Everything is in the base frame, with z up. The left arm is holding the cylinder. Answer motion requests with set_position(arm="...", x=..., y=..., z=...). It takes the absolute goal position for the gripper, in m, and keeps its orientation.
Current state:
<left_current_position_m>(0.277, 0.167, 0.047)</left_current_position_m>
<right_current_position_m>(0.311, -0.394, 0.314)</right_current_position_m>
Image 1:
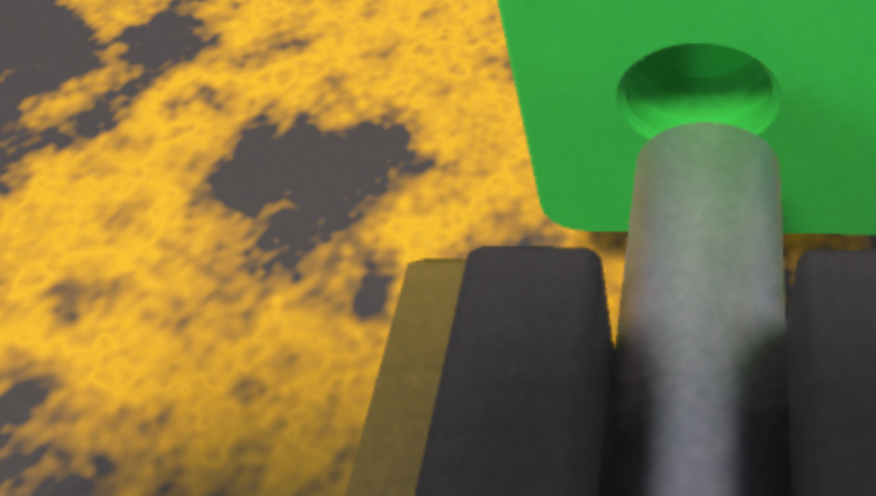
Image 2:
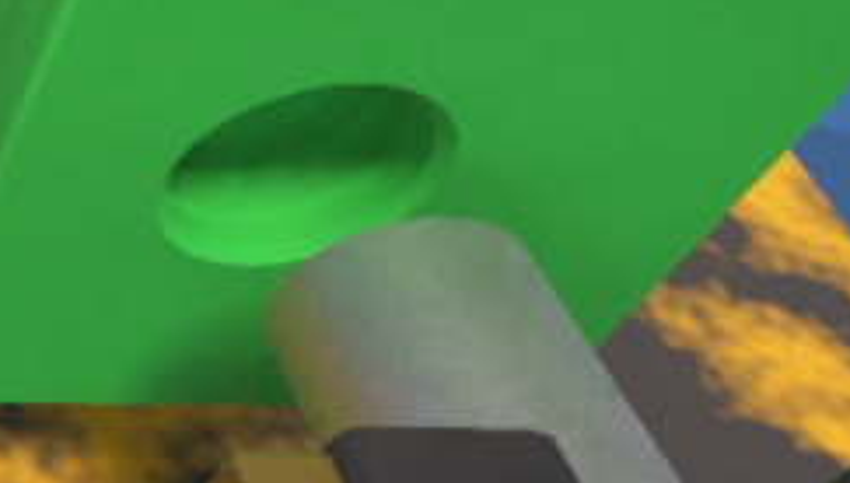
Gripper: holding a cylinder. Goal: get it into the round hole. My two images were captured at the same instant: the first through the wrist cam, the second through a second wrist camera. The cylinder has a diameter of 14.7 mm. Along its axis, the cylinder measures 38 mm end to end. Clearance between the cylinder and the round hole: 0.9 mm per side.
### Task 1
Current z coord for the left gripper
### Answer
0.047
